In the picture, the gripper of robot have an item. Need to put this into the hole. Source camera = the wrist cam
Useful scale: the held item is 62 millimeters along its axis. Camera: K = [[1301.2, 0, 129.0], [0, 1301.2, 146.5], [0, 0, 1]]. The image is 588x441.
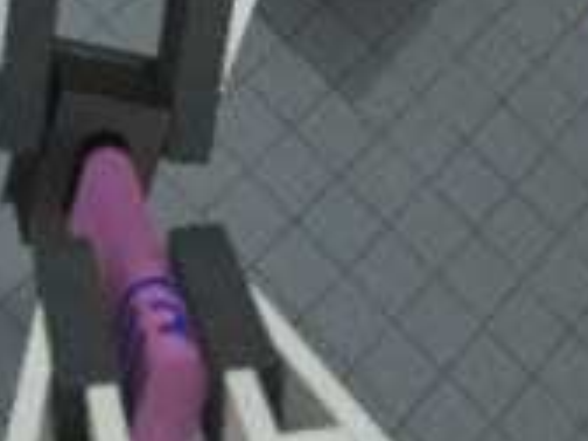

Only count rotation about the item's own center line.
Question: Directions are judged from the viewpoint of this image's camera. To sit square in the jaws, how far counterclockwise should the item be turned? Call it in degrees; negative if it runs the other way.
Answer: +17.7

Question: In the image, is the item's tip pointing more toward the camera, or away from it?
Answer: Away

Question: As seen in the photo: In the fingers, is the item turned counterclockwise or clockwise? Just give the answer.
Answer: Clockwise

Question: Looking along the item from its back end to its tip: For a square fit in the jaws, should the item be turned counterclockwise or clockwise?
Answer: Counterclockwise

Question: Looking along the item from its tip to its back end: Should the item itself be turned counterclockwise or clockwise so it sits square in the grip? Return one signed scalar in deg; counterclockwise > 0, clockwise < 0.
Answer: -17.7
